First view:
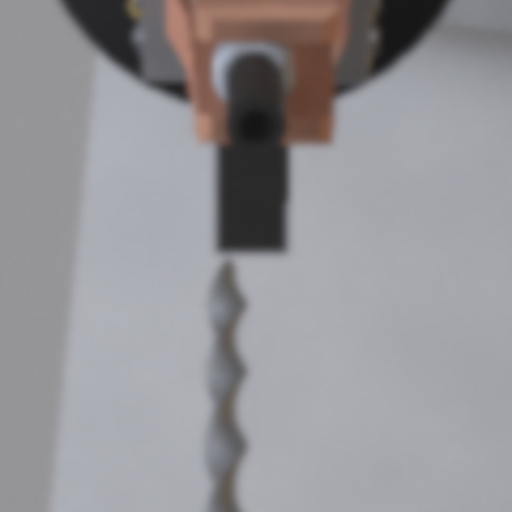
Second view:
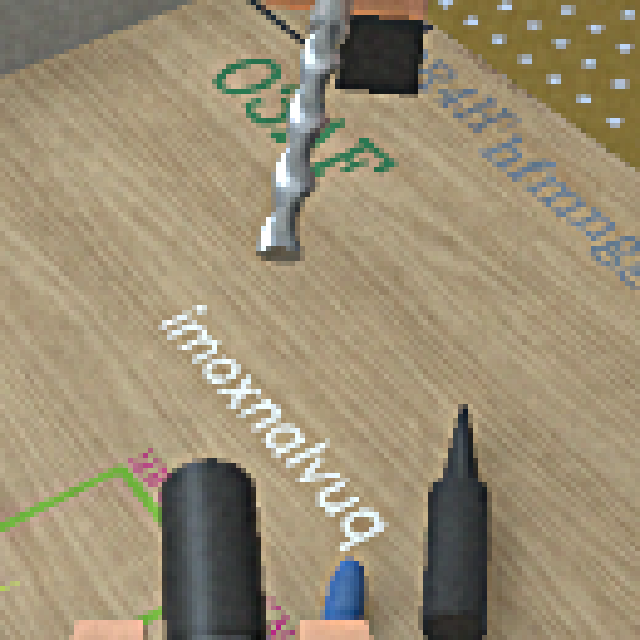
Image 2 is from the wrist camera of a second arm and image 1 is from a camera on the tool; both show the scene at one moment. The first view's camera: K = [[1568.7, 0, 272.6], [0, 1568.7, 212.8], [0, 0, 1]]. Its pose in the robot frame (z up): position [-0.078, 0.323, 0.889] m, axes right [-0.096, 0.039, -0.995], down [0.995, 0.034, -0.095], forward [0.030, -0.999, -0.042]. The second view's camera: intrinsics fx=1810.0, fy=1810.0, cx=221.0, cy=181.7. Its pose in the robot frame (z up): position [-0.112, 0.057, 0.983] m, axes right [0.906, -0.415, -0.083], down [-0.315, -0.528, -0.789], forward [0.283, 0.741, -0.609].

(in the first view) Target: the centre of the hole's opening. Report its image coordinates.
(256,126)

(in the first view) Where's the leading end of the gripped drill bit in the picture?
(228,273)

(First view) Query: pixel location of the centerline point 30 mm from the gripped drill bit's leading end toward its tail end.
(226,486)

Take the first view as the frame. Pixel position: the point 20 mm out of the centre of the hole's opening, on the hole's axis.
(259,195)

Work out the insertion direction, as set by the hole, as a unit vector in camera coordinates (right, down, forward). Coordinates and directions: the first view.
[-0.03, -0.40, 0.91]

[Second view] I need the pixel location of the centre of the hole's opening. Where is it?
(208,493)

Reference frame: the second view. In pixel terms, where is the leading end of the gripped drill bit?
(279,254)

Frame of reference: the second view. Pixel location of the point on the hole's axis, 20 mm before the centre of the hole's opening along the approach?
(198,317)

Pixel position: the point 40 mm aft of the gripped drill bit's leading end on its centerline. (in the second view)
(332,11)

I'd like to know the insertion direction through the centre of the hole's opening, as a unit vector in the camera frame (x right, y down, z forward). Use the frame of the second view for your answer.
[0.05, 0.59, -0.81]

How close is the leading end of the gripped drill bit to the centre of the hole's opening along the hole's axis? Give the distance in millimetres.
24.0 mm

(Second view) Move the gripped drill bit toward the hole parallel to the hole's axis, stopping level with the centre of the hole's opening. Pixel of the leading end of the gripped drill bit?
(303,459)

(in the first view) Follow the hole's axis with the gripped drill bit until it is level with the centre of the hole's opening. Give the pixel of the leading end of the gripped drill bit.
(228,182)

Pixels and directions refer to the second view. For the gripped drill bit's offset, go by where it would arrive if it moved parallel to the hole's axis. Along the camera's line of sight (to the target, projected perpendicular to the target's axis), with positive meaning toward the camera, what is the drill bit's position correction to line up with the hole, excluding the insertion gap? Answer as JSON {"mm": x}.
{"mm": -2.6}

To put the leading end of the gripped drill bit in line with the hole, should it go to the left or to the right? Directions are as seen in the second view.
Left

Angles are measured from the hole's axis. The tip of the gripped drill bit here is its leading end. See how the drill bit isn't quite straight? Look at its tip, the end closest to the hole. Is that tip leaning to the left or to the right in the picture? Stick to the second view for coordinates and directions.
Left

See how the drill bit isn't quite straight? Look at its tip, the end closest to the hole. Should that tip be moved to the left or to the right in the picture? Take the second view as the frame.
Right
